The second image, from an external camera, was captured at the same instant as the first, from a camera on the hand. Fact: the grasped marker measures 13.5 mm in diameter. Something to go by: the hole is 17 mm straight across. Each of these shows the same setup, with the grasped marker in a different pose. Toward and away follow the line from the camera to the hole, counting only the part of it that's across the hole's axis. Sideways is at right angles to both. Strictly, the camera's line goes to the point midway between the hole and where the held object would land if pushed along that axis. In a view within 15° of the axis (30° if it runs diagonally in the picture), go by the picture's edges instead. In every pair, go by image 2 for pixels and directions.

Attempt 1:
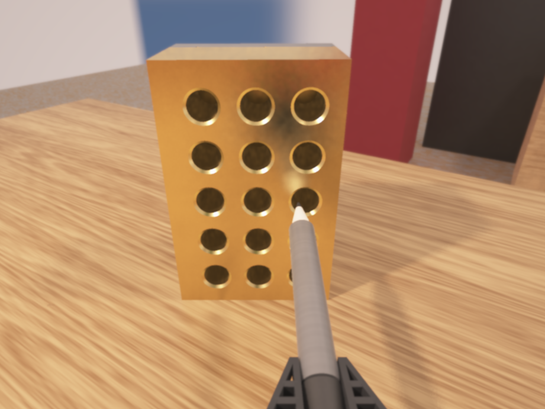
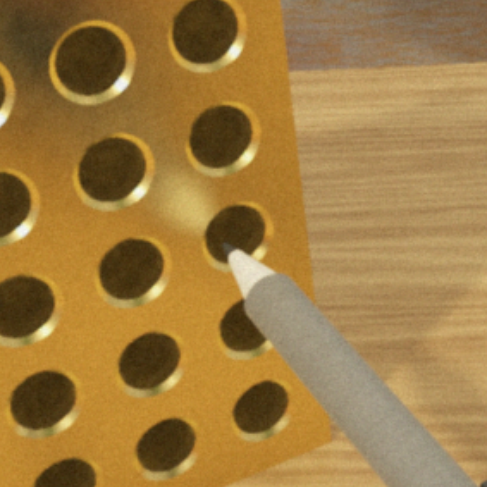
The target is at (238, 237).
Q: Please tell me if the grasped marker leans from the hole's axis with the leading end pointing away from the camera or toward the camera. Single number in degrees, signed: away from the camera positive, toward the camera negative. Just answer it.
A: -2

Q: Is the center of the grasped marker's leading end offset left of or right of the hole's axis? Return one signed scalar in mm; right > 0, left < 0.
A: -3.8
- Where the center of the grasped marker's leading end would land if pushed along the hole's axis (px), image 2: (223, 242)

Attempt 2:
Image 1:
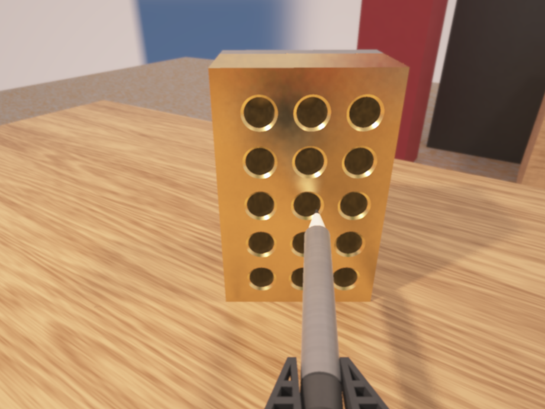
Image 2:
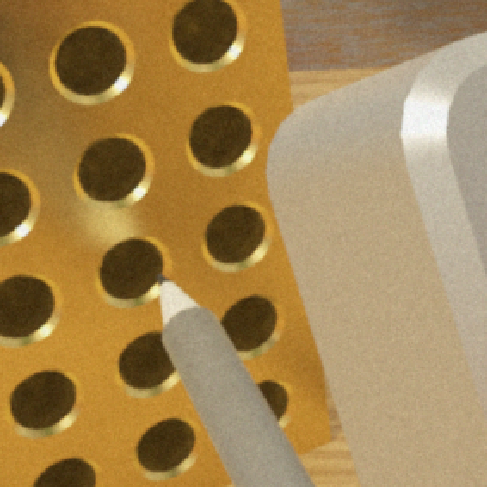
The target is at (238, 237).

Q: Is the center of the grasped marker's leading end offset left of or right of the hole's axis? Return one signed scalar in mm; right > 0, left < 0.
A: -21.1
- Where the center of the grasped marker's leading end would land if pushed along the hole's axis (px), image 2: (153, 267)

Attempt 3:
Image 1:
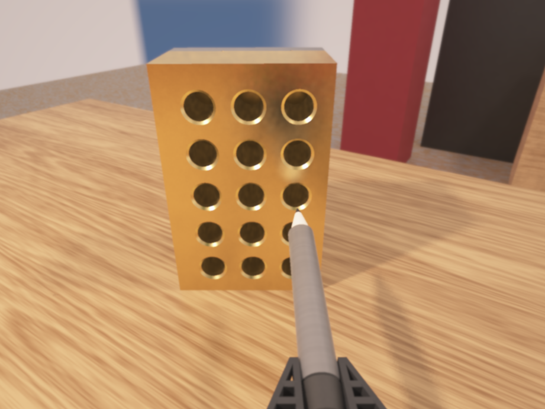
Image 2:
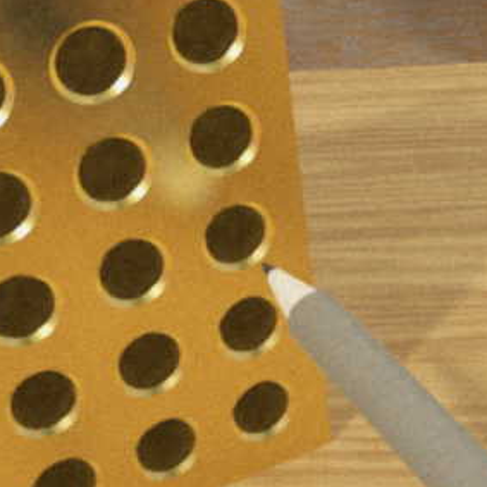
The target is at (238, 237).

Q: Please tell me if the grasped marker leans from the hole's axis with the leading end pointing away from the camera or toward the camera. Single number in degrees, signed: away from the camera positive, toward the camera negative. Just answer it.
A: 0

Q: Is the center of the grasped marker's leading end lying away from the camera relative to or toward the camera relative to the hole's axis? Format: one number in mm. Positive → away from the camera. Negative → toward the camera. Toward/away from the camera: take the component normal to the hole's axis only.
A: 0.0

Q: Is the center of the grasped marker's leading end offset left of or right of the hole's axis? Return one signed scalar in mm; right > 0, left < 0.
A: 0.0
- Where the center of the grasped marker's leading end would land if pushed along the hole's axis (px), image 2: (238, 237)

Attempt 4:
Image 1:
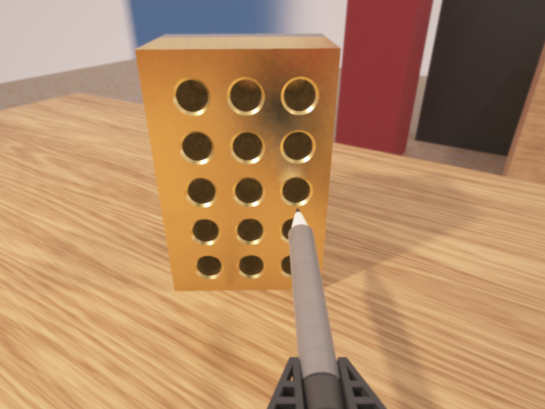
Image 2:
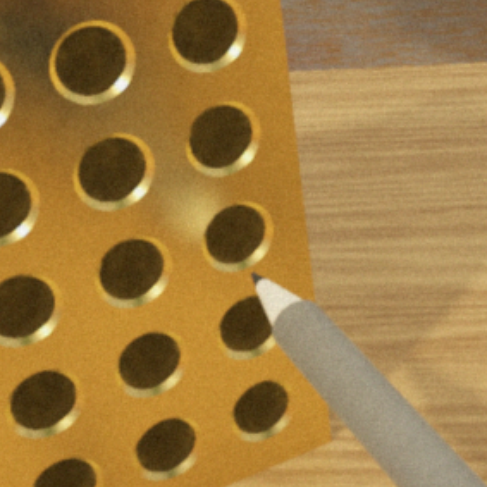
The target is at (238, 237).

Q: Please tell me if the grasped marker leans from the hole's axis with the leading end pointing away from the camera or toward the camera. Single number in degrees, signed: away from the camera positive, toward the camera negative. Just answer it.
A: 1

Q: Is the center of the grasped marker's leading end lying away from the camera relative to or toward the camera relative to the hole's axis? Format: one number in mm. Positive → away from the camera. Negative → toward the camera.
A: 7.9
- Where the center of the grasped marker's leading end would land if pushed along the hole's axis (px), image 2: (244, 264)

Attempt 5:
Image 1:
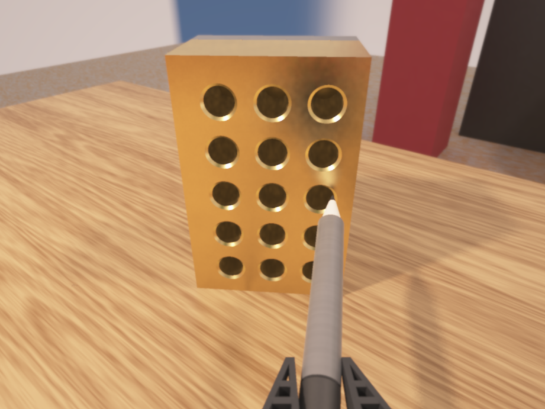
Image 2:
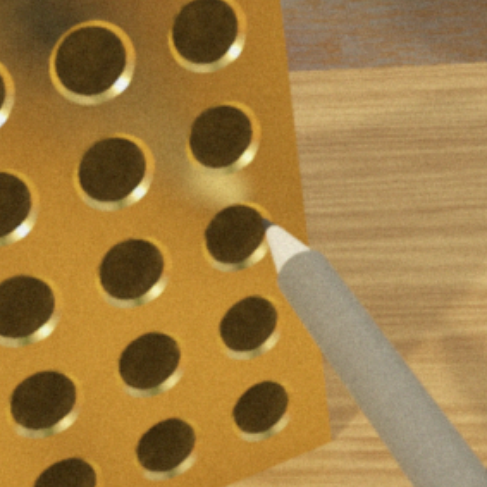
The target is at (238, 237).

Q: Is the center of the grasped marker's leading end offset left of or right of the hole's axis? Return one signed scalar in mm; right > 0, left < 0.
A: 8.0
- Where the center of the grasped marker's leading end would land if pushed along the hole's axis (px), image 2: (260, 216)
